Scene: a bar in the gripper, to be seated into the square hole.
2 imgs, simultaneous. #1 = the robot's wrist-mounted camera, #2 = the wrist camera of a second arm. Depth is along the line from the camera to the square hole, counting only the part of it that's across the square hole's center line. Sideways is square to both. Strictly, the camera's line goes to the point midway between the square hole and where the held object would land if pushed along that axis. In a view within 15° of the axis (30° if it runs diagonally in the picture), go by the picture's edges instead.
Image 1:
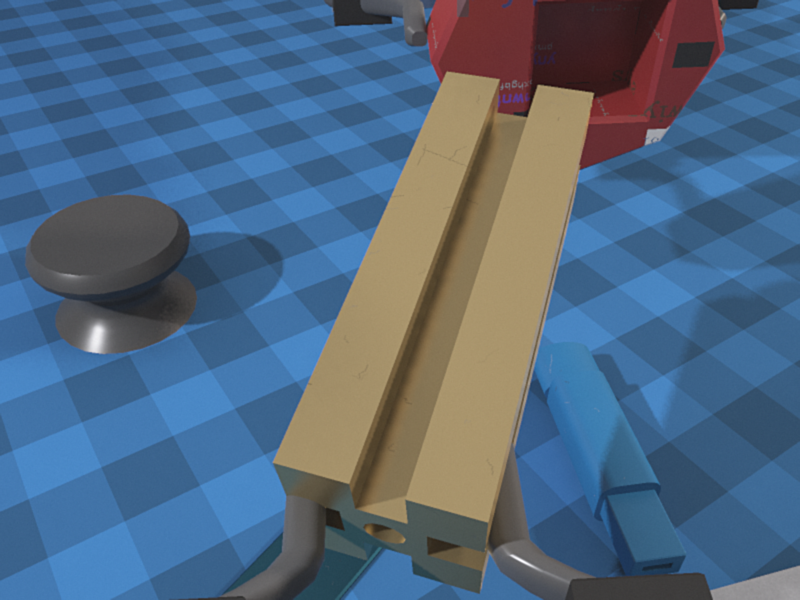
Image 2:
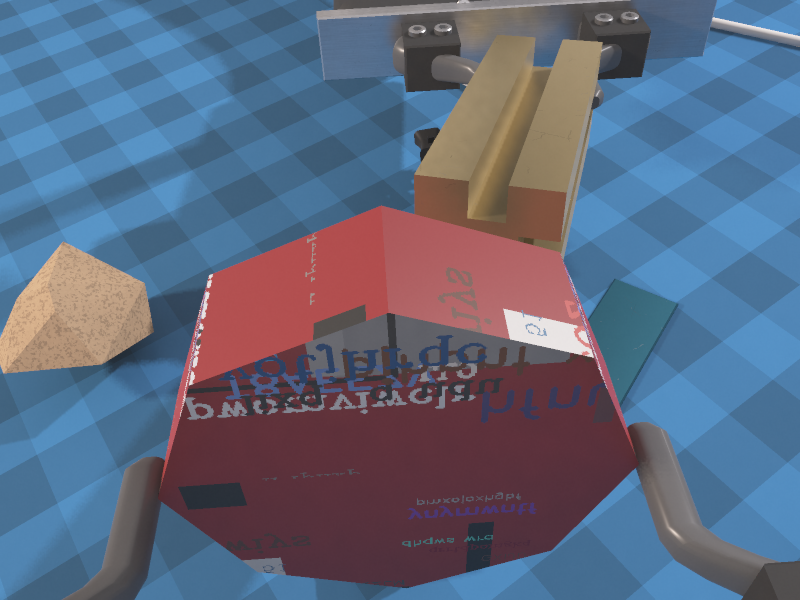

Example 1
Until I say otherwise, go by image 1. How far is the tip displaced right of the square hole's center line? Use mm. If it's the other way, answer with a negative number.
-22.9

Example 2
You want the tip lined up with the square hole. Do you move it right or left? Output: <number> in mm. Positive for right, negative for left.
22.9

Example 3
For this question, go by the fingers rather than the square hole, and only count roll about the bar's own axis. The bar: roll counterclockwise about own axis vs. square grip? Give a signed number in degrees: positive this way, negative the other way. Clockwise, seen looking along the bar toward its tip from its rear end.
1.5

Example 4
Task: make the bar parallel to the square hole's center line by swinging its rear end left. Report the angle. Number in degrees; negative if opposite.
-21.1

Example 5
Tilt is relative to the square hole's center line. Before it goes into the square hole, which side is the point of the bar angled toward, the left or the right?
It's angled toward the right.
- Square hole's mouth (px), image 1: [595, 65]
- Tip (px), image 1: [513, 140]
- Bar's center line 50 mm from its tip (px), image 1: [454, 318]
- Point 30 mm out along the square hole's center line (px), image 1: [625, 129]
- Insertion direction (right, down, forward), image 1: [-0.03, -0.69, 0.72]
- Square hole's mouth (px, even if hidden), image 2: [367, 378]
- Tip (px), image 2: [484, 248]
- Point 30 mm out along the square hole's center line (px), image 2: [363, 264]
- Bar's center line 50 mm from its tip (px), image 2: [522, 146]
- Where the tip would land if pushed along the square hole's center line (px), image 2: [510, 368]
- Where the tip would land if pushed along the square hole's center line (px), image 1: [495, 69]
